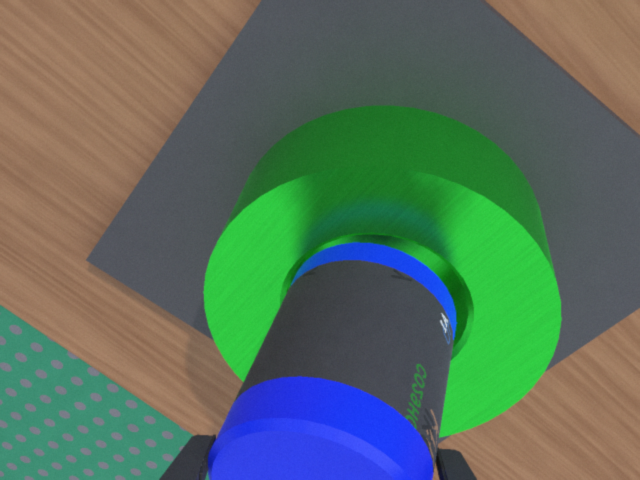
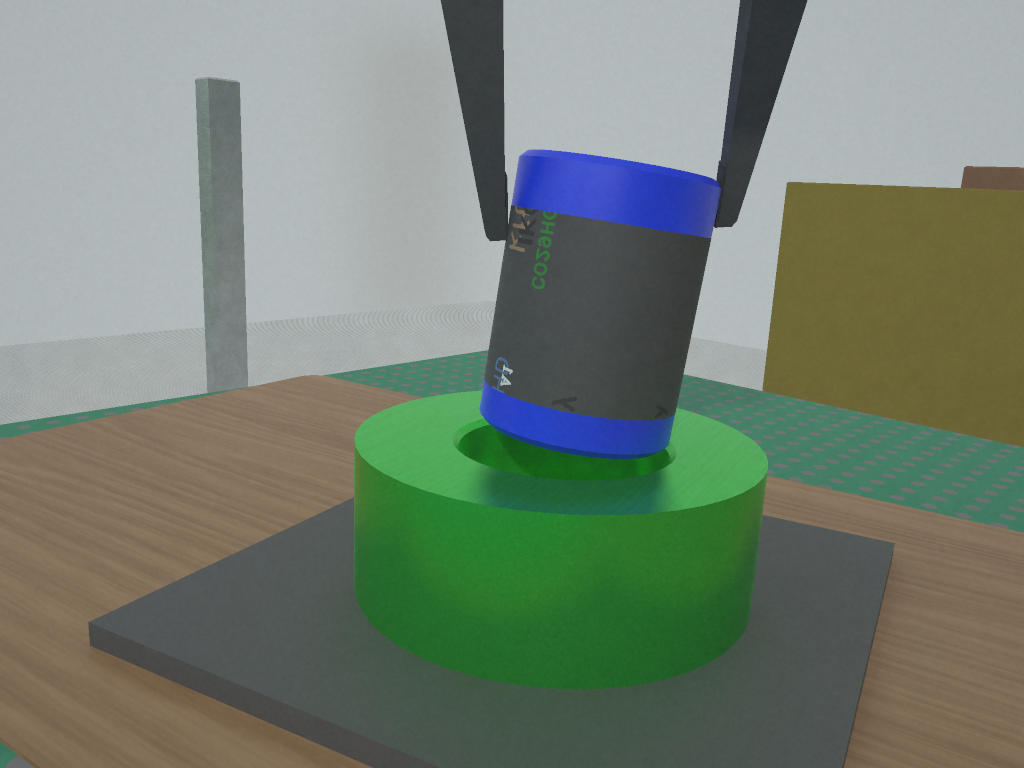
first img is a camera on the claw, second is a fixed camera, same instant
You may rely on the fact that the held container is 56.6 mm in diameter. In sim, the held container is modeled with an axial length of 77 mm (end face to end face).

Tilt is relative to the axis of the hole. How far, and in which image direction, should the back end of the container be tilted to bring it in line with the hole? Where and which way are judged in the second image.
6° to the left

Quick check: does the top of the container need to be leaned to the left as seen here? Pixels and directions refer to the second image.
Yes.

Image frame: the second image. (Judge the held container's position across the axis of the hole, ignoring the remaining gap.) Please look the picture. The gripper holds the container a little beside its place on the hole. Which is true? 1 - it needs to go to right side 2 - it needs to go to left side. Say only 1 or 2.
2

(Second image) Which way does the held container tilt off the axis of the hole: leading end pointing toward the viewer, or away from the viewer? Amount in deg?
2 deg toward

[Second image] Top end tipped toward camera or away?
away

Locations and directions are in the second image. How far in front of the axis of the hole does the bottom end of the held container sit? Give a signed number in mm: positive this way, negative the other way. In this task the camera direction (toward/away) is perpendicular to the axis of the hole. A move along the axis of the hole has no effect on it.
6.7

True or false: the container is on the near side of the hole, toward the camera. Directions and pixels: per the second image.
True
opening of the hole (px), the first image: [374, 313]
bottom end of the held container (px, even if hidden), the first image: [371, 309]
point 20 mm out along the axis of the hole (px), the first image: [370, 353]
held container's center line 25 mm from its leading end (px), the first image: [355, 360]
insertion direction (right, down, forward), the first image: [0.15, -0.56, 0.82]
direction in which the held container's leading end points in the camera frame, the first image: [0.26, -0.55, 0.79]
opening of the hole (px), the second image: [564, 442]
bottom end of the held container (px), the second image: [572, 429]
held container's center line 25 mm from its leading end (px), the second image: [587, 347]
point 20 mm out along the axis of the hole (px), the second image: [568, 378]
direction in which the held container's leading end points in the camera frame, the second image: [-0.16, 0.97, 0.21]
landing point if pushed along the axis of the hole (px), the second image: [571, 449]
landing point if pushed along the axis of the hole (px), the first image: [373, 297]
